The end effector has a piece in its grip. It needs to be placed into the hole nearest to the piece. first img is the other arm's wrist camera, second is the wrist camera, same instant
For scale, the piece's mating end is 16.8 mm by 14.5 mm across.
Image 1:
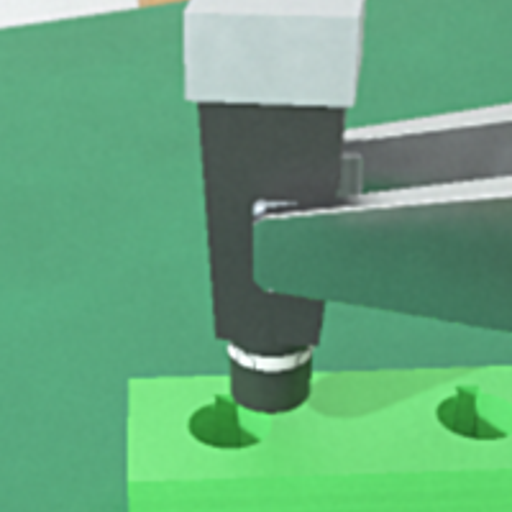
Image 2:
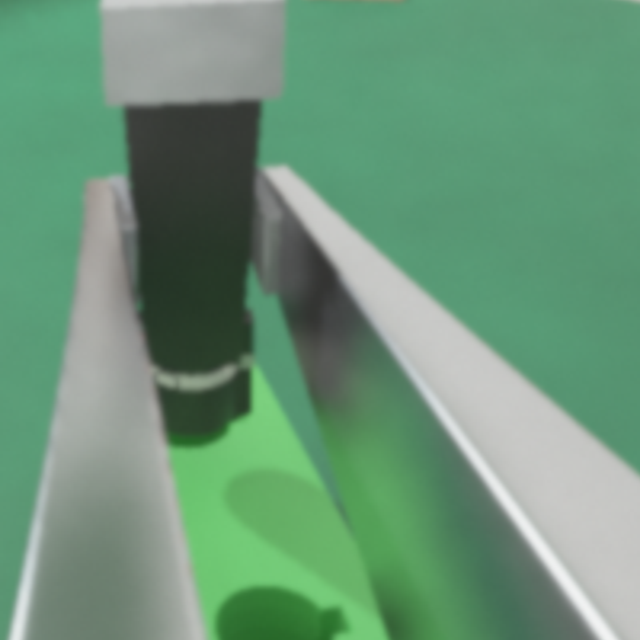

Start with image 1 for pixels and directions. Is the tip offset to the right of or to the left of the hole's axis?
right
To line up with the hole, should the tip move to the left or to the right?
left
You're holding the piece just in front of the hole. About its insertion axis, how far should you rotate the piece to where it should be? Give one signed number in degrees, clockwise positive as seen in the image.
-12°
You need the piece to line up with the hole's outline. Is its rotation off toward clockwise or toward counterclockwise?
It's off toward clockwise.
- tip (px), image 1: (269, 392)
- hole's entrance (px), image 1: (229, 424)
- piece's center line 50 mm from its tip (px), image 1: (276, 120)
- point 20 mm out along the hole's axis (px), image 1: (229, 329)
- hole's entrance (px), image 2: (185, 419)
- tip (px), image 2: (189, 409)
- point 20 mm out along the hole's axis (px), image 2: (184, 318)
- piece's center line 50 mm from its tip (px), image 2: (187, 116)
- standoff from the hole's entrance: 7.4 mm
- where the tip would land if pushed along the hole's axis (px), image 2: (189, 446)
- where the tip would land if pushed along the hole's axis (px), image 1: (269, 426)
